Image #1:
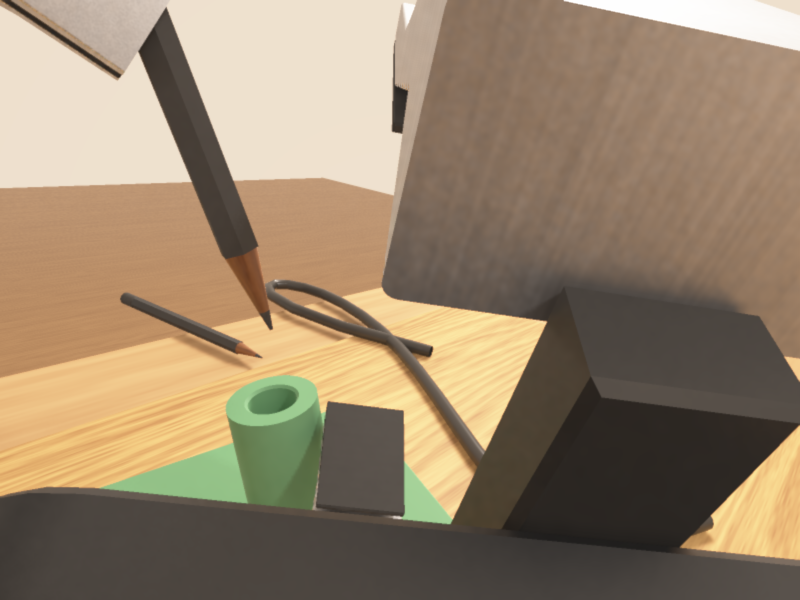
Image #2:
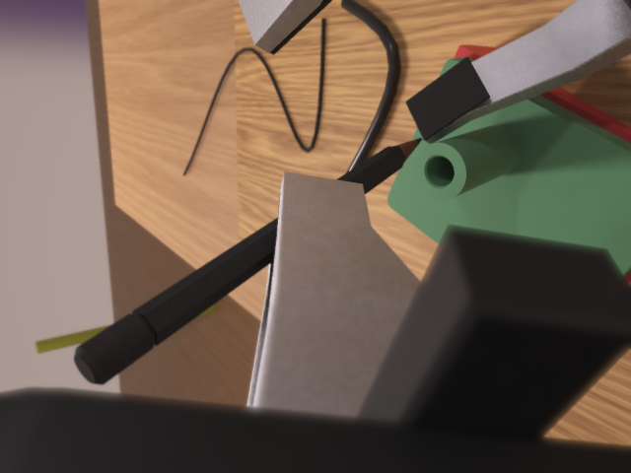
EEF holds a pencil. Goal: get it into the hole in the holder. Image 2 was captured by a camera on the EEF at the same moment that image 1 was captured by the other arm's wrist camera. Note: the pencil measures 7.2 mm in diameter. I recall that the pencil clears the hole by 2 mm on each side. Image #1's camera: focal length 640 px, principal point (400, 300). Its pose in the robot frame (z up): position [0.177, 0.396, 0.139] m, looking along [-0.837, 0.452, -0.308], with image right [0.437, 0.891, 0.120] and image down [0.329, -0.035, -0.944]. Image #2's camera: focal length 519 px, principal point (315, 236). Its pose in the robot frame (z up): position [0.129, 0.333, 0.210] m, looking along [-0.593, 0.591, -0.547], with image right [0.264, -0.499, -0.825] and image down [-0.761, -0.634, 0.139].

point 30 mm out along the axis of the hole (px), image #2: (389, 190)

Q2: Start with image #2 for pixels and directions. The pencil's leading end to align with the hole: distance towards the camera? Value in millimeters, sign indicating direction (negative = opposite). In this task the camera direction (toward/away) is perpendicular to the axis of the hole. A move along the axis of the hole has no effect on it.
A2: -14.0

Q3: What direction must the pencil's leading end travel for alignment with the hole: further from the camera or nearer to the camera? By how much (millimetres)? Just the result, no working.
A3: 14.0 mm further
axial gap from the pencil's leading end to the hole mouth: 25.7 mm
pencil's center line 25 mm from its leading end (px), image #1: (221, 204)
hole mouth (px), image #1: (271, 399)

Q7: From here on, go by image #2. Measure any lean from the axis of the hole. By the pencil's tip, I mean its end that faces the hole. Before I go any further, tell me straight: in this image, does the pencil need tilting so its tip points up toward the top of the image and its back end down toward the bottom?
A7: No

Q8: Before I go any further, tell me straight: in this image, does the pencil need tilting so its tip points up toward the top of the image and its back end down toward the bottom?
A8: No
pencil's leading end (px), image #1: (271, 329)
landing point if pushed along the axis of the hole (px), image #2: (463, 127)
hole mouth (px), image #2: (439, 171)
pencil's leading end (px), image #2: (421, 139)
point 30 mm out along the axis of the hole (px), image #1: (247, 277)
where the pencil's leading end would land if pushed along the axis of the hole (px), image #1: (293, 441)
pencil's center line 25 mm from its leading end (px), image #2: (378, 168)
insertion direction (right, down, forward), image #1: [0.09, 0.91, 0.40]
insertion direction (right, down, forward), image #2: [0.69, -0.28, 0.67]

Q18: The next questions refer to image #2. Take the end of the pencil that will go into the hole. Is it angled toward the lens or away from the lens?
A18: Away from the lens

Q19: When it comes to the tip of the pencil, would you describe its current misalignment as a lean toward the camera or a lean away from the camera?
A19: Away
